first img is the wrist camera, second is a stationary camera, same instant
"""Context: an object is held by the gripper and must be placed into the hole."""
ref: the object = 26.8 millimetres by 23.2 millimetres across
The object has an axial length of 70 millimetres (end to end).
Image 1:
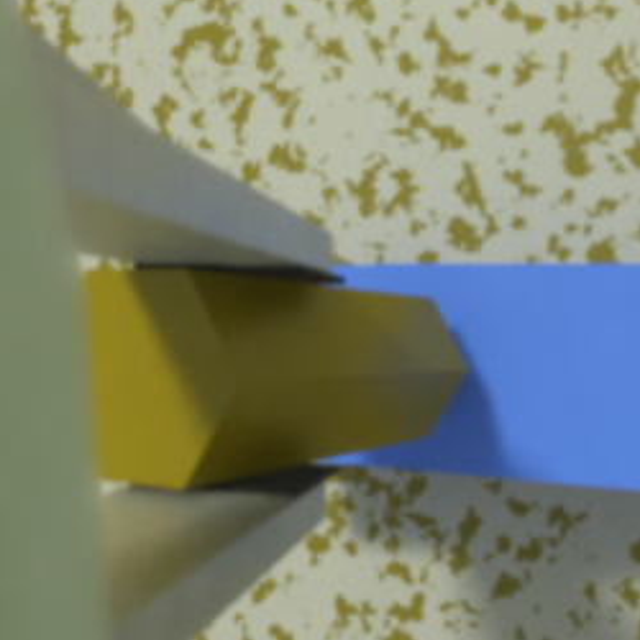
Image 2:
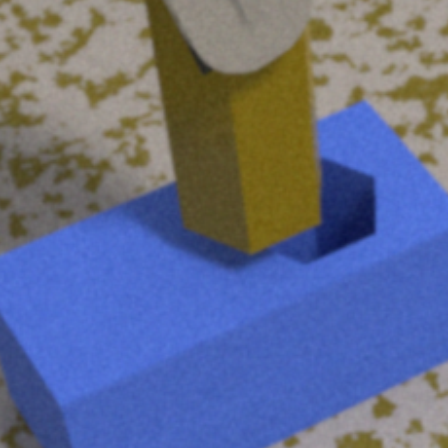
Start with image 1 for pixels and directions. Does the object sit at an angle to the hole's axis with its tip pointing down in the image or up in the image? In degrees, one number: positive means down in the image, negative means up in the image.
0
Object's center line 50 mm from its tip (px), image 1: (233,373)
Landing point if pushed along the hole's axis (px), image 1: (411,365)
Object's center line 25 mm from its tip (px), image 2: (238,84)
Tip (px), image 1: (393,366)
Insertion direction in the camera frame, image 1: [0.43, -0.03, 0.90]
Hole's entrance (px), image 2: (307,207)
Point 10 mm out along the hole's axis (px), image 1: (334,365)
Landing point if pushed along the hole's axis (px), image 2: (257,229)
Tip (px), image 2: (253,197)
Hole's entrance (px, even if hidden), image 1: (359,364)
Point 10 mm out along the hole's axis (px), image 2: (303,165)

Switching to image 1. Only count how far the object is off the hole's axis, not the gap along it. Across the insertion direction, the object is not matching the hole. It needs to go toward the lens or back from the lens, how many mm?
Back from the lens, 10.1 mm.
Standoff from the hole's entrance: 7.8 mm

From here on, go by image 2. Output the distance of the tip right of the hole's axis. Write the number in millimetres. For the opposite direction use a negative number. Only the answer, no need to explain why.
-9.2

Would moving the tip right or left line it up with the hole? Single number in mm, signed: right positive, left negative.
9.2
